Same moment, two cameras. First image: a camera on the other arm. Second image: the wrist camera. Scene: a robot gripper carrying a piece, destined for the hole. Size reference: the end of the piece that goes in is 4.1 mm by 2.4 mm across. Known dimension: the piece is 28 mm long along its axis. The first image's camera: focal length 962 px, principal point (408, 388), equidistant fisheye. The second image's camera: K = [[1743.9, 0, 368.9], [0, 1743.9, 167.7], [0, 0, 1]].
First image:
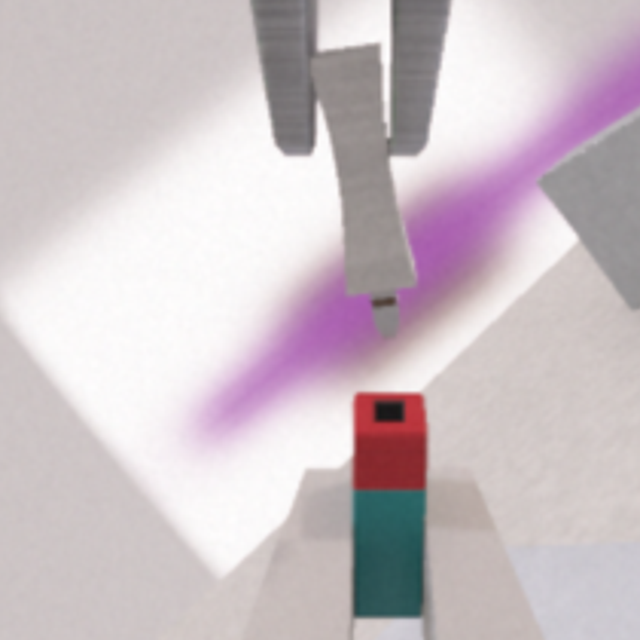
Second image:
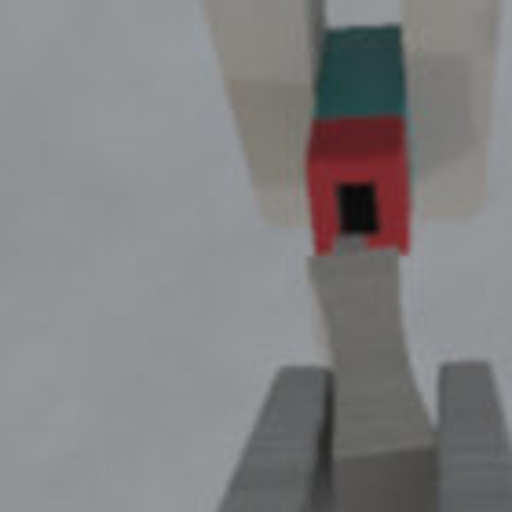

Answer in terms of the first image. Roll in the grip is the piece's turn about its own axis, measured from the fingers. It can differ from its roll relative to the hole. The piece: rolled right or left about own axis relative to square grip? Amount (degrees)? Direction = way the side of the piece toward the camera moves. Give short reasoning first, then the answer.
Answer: Across its tip, its midline runs from (383, 335) to (396, 333)
Square in the fingers, that would run from (383, 335) to (396, 333)
So it's rolled about 0°
So: 0 deg
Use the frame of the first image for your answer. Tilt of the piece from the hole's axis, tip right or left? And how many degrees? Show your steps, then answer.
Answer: Tip at (389, 334)
20 mm back along its center line: (358, 131)
If it were straight, that would be at (392, 129)
The difference has a component of 34.2 px left
At about 11.12 px/mm, that's 34.2 / 11.12 = 3.1 mm
Its back end leans asin(3.1 / 20) = 9° that way, so its tip points right
So: 9 deg right
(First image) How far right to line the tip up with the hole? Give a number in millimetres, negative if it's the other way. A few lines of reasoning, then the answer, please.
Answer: Tip at (389, 334), hole at (389, 411)
Gap along the axis ≈ 9.8 mm
Pushed straight in, it lands at (388, 423)
Its miss has a component of 0.4 px left
Scale that way ≈ 9.73 px/mm
Offset = 0.4 / 9.73 = 0.0 mm
So: 0.0
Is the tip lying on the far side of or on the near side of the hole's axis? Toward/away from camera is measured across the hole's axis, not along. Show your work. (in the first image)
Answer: The first image: tip at (389, 334), hole at (389, 411)
The second image: tip at (348, 247), hole at (357, 209)
Let g be the gap along the axis, d the offset away from the first image's camera, and s the offset to the right in the first image
s ≈ 0.0 mm
In the first image it looks 7.4 mm out along the axis: 0.88 g + 0.47 d = 7.4
In the second image it looks 2.8 mm out along the axis: 0.52 g + 0.84 d + 0.13 s = 2.8
Solving: g = 9.9 mm, d = -2.8 mm
So: Near side
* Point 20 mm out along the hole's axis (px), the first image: (391, 224)
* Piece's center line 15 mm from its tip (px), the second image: (369, 369)
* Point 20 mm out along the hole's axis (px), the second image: (341, 360)
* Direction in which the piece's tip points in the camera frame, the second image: [-0.10, -0.50, 0.86]
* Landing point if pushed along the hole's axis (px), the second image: (356, 179)
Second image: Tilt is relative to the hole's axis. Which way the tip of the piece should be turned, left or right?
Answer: It should be turned to the right.
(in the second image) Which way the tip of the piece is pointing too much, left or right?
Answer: It points too much to the left.
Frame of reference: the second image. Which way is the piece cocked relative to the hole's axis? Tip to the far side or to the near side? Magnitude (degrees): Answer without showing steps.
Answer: 1 deg to the far side
